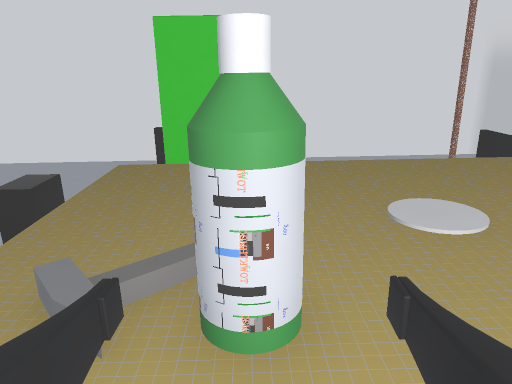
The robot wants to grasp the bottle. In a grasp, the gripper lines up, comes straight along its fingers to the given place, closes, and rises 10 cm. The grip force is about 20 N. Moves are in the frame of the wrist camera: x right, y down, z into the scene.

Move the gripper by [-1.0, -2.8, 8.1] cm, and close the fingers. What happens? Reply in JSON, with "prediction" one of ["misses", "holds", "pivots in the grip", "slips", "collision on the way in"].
{"prediction": "holds"}

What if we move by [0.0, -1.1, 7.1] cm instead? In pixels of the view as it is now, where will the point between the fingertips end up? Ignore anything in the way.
[254, 240]

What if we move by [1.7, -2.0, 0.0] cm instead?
[298, 243]
